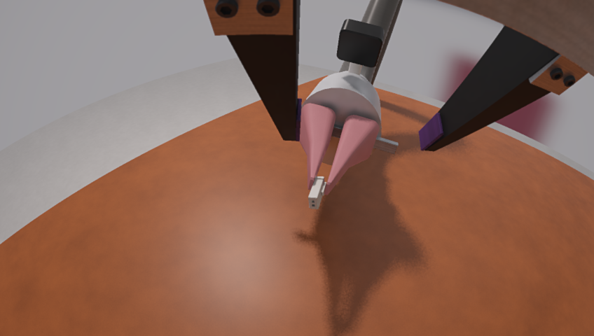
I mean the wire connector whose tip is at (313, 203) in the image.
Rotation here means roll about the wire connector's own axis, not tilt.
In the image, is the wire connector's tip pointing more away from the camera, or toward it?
Toward
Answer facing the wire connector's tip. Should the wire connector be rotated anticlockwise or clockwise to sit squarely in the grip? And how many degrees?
Clockwise, 16.7°
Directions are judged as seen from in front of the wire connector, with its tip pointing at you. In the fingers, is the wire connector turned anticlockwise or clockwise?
Anticlockwise
